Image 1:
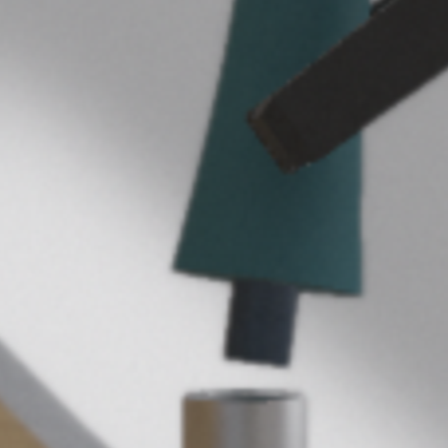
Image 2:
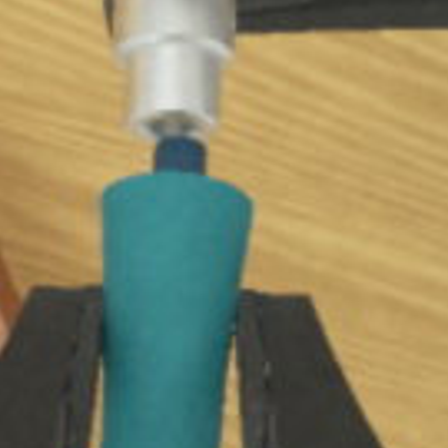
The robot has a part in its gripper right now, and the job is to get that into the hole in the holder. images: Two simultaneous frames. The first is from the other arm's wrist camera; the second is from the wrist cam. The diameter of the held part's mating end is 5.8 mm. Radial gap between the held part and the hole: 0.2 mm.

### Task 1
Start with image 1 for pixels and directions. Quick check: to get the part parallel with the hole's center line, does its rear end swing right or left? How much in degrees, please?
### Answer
7 degrees left
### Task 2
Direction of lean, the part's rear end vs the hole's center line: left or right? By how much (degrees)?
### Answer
7 degrees right
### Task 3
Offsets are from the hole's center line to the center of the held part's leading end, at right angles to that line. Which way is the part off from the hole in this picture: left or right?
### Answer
right
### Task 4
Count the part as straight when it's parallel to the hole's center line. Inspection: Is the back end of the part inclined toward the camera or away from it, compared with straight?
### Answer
The back end is inclined 3° away from the camera.
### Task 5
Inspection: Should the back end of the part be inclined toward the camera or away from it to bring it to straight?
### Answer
The back end should be inclined 3° toward the camera.
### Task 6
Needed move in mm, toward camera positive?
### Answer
-1.1 mm
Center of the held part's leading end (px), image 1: (255, 365)
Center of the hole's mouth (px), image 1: (244, 392)
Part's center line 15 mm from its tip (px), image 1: (278, 184)
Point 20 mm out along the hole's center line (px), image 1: (244, 149)
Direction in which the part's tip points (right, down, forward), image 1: [-0.13, 0.99, -0.11]
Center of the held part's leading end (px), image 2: (181, 147)
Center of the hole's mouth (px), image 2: (170, 129)
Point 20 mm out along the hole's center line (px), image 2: (164, 314)
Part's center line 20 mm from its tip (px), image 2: (168, 327)
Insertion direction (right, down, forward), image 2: [0.03, -0.91, 0.42]
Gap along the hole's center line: 2.2 mm
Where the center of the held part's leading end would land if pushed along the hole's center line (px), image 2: (181, 127)
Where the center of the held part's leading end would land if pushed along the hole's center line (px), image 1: (255, 393)
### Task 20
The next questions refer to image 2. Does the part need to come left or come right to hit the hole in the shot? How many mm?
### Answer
Left, 1.2 mm
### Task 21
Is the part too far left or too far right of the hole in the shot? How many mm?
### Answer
Right, 1.2 mm
